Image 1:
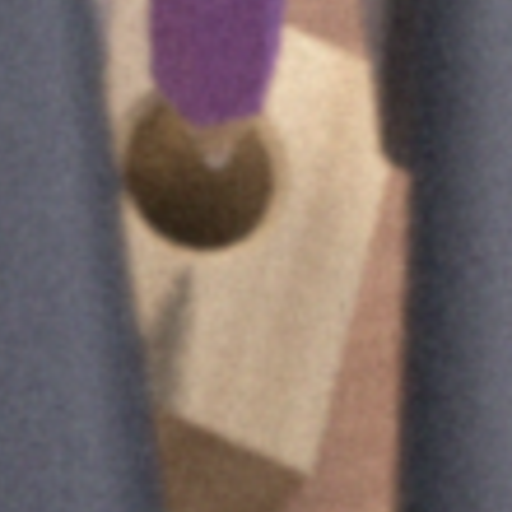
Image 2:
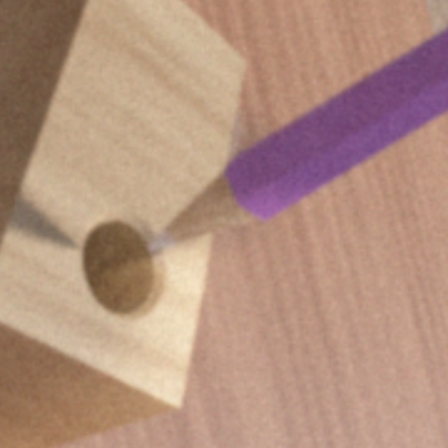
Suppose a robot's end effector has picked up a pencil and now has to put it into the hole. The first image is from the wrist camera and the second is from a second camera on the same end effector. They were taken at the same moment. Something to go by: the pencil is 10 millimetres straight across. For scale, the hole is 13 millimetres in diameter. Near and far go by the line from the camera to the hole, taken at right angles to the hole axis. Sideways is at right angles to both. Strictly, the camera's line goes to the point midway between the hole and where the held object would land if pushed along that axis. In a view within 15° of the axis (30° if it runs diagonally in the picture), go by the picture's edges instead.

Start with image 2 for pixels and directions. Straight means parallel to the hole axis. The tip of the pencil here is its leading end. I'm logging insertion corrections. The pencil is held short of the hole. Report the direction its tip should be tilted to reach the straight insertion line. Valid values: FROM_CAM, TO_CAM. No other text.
FROM_CAM
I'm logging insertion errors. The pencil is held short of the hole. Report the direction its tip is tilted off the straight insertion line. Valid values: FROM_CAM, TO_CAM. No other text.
TO_CAM
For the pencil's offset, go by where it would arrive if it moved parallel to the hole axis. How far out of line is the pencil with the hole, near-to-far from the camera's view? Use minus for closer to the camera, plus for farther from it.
-2 mm
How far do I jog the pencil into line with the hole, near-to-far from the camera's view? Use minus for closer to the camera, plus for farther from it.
+2 mm
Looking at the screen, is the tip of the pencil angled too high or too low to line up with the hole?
Too low
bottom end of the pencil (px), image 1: [215, 161]
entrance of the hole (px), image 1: [201, 166]
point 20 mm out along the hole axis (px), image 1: [260, 48]
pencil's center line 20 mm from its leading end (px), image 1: [216, 34]
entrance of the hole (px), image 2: [126, 263]
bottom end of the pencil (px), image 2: [150, 247]
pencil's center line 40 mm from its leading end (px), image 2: [407, 92]
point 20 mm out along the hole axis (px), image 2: [257, 218]
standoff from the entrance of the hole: 6 mm
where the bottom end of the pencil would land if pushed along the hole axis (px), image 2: [114, 260]
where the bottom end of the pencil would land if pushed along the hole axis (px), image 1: [199, 191]
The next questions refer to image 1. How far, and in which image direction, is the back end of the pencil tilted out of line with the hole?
11° to the left
